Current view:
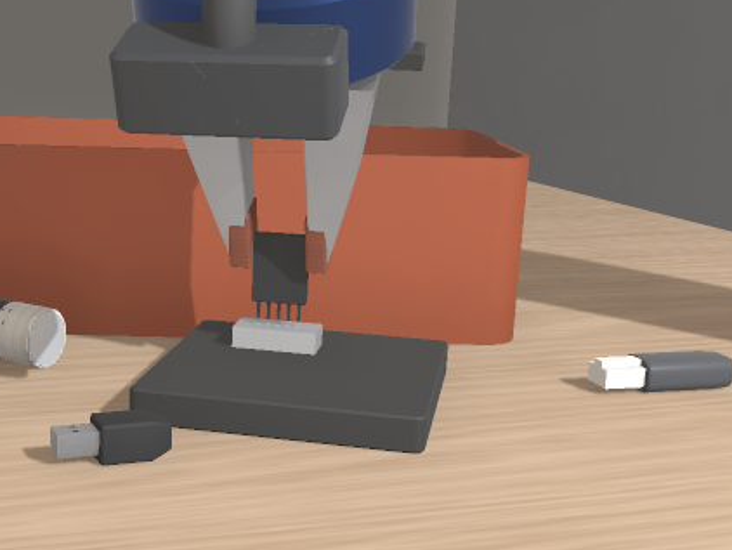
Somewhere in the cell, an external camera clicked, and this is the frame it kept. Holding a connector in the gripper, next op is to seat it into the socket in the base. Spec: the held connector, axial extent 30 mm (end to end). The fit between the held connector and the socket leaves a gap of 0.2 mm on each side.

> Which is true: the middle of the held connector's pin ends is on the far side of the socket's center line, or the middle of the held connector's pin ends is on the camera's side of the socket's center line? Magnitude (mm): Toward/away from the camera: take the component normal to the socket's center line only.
Hard to tell from this view: somewhere between 9 mm to the camera's side and 2 mm to the far side. A closer look or another angle would help.
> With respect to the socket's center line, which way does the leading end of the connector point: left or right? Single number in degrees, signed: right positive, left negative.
0.0
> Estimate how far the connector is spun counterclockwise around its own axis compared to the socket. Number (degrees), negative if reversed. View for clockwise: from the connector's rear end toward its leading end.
0.5
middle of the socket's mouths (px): (278, 325)
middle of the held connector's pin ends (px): (278, 319)
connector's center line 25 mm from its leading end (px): (281, 247)
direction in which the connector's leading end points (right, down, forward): [-0.03, 0.97, 0.25]
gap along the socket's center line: 2 mm
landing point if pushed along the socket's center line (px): (278, 325)
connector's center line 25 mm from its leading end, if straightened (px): (281, 247)
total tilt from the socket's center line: 0.0°
